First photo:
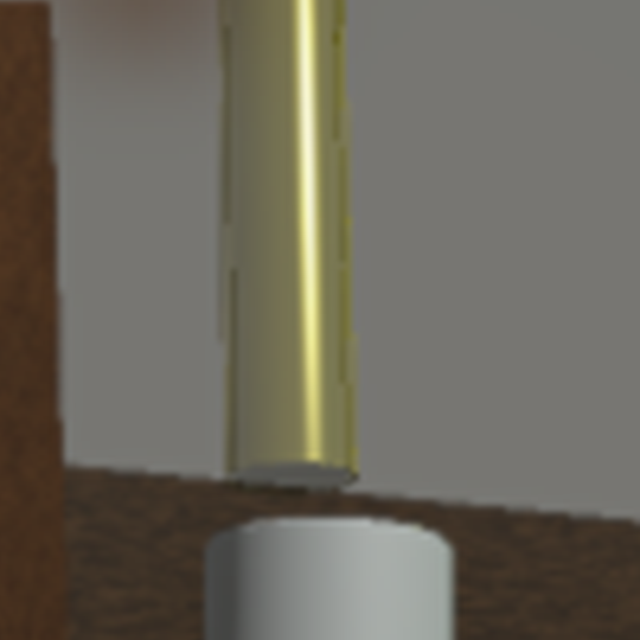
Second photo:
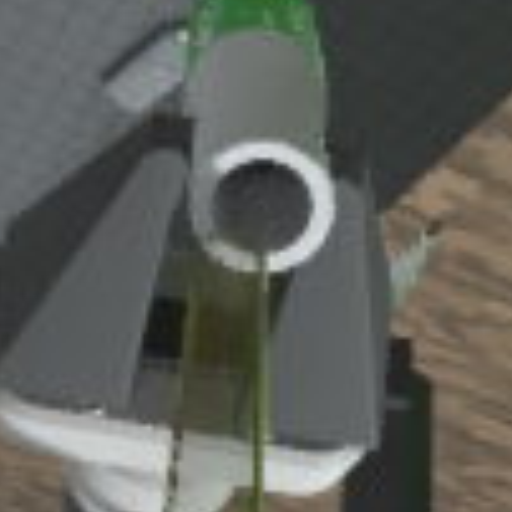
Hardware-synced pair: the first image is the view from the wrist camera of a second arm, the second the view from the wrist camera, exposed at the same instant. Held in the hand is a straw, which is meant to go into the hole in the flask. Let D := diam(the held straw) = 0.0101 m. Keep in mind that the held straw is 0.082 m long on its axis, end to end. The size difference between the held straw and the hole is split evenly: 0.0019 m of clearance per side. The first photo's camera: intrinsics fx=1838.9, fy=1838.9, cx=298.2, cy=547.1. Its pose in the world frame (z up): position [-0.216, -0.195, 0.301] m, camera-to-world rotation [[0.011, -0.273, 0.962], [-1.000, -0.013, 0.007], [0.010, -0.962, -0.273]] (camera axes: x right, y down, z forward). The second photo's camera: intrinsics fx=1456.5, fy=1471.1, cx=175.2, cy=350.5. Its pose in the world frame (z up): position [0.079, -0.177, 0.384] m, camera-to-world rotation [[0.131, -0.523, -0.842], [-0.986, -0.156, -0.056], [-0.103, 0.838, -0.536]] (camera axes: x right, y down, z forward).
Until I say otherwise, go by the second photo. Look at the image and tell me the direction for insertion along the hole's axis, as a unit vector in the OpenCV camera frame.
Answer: [0.03, -0.48, 0.87]
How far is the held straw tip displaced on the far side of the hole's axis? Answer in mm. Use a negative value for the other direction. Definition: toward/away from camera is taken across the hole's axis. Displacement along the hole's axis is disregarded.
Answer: 6.4
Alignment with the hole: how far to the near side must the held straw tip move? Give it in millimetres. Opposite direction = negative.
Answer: 6.4
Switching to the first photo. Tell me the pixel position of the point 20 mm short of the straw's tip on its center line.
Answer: [285, 231]
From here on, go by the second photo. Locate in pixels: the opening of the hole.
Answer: [261, 207]
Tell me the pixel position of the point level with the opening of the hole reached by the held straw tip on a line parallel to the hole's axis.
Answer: [230, 252]
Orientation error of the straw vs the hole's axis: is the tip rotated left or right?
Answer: right
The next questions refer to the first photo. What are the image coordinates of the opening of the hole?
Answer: [328, 545]
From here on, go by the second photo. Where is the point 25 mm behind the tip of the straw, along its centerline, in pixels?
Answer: [224, 355]
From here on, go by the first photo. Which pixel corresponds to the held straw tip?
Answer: [290, 478]
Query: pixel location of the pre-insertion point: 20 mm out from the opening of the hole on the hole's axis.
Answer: [331, 307]
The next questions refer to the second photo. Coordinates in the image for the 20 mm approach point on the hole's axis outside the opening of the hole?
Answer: [265, 273]
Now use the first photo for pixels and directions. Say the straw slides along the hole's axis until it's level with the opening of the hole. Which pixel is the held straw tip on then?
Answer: [290, 523]
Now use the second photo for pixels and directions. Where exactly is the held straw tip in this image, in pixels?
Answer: [230, 263]
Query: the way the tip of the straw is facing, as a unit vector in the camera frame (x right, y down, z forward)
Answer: [0.06, -0.49, 0.87]
